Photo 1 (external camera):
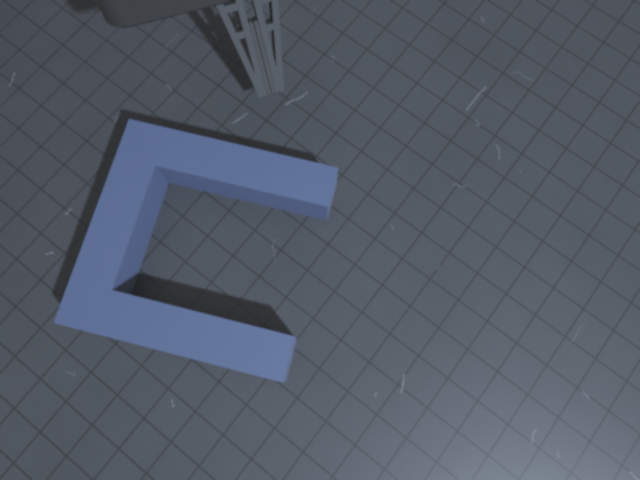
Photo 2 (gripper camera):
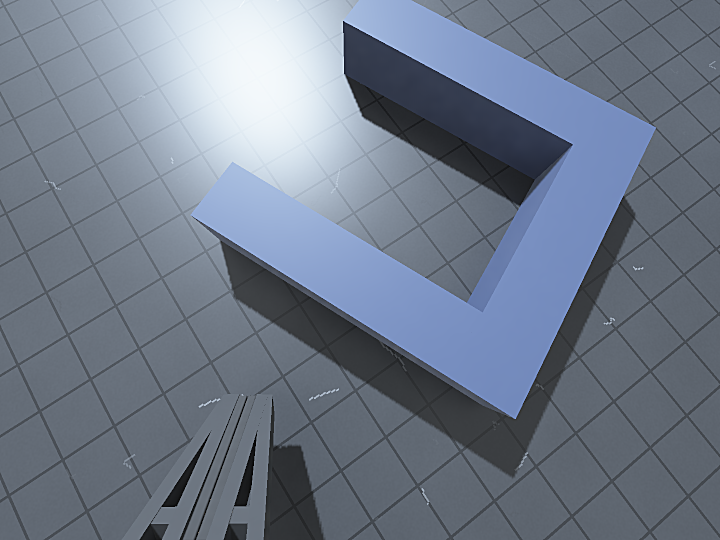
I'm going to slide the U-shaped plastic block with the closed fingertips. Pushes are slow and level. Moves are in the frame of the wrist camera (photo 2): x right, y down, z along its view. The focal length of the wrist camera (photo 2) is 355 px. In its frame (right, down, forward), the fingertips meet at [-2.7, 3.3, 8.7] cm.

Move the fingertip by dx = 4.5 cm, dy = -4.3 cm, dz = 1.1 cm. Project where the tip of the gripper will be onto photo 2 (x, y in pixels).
[425, 233]

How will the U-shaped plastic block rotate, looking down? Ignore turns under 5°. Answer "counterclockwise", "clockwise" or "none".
none
